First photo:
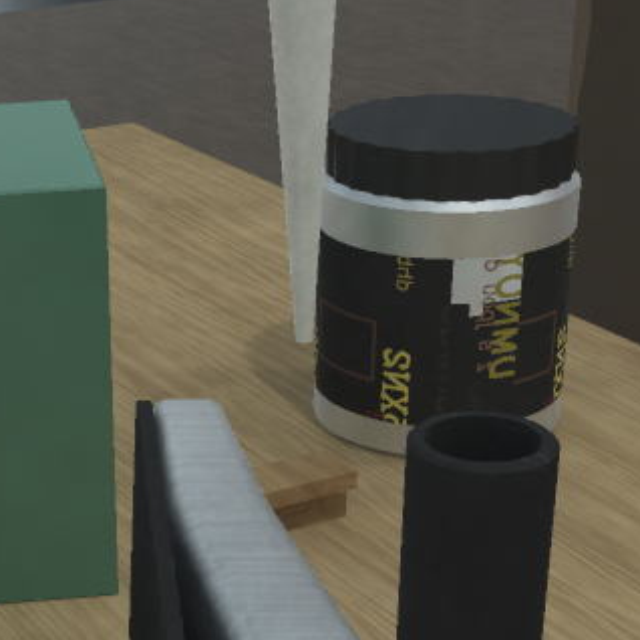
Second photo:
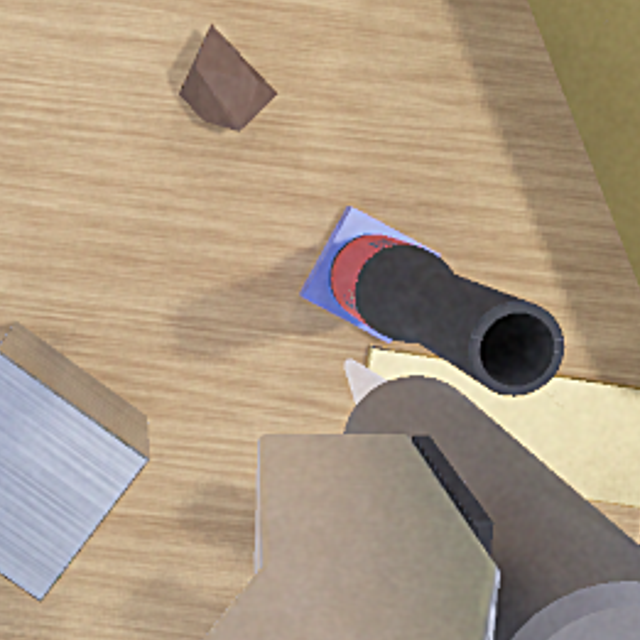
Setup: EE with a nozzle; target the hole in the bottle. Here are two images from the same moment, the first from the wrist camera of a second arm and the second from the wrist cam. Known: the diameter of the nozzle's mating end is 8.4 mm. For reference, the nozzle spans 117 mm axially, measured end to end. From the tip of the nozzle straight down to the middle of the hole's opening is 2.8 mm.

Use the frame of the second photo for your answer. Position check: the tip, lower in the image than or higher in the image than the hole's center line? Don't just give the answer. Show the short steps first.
Tip at (350, 365), hole at (517, 349)
Gap along the axis ≈ 2.8 mm
Pushed straight in, it lands at (346, 361)
Its miss has a component of 12.3 px toward the bottom of the picture
Scale that way ≈ 7.06 px/mm
Offset = 12.3 / 7.06 = 1.7 mm
Answer: Lower
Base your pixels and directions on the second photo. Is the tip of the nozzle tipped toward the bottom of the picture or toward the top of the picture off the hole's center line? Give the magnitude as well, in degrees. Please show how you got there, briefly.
Tip at (350, 365)
50 mm back along its center line: (411, 442)
If it were straight, that would be at (431, 442)
The difference has a component of 0.5 px toward the bottom of the picture
At about 9.64 px/mm, that's 0.5 / 9.64 = 0.1 mm
Its back end leans asin(0.1 / 50) = 0° that way
Answer: 0 deg
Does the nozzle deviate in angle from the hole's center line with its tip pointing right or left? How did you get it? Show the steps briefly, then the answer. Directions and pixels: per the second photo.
Tip at (350, 365)
50 mm back along its center line: (411, 442)
If it were straight, that would be at (431, 442)
The difference has a component of 19.8 px left
At about 9.86 px/mm, that's 19.8 / 9.86 = 2.0 mm
Its back end leans asin(2.0 / 50) = 2° that way, so its tip points right
Answer: Right
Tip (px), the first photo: (304, 340)
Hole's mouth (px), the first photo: (482, 438)
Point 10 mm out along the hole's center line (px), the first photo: (490, 334)
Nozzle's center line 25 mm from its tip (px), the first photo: (302, 89)
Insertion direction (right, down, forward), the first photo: [0.05, 0.90, 0.44]
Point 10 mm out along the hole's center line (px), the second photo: (538, 360)
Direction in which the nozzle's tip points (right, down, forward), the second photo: [0.04, -0.20, 0.98]
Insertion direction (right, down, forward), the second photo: [0.00, -0.20, 0.98]
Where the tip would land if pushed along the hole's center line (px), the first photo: (303, 366)
